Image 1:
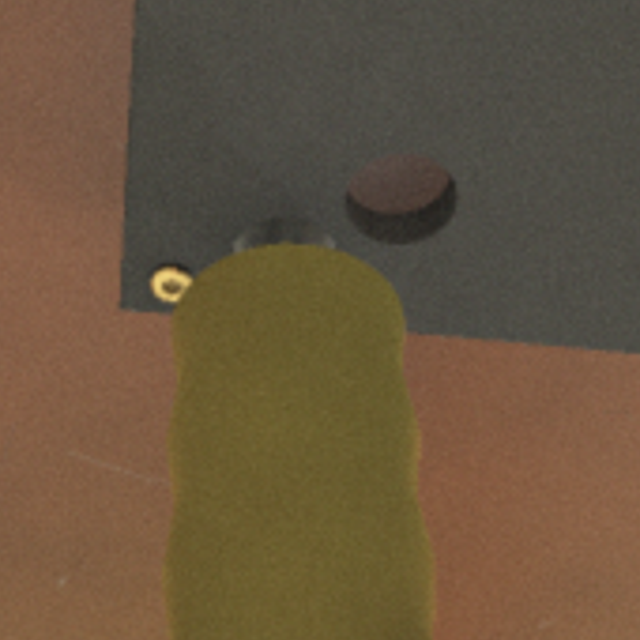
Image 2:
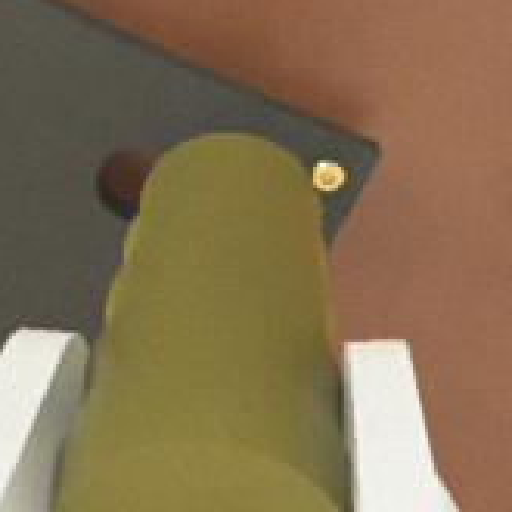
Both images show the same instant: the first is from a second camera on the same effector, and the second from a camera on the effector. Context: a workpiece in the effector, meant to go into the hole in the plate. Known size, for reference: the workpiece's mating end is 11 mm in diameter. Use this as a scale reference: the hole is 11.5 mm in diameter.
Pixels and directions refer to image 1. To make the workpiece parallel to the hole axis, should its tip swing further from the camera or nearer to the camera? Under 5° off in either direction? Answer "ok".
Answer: ok

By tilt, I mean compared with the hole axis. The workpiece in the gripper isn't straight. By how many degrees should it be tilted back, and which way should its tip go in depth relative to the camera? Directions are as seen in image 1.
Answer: 2°, tip away from the camera

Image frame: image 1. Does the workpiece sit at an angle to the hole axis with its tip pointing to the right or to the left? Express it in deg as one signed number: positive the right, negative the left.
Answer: -1

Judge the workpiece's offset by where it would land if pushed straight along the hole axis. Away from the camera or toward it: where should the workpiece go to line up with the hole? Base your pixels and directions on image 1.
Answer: Toward it

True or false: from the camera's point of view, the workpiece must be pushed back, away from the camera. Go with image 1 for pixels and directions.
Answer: False

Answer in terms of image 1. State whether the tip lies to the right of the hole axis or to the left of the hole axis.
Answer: Left

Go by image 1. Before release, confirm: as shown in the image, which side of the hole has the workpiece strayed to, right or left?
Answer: Left
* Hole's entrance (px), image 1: [401, 200]
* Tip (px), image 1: [283, 256]
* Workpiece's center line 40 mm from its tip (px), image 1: [299, 590]
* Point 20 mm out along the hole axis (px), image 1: [421, 337]
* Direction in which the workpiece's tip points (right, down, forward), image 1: [0.01, -0.77, 0.64]
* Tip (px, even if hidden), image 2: [233, 184]
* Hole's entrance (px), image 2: [138, 186]
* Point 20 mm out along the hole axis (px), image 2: [118, 251]
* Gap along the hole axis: 2.1 mm
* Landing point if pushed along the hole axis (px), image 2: [233, 178]
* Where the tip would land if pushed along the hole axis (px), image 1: [283, 243]
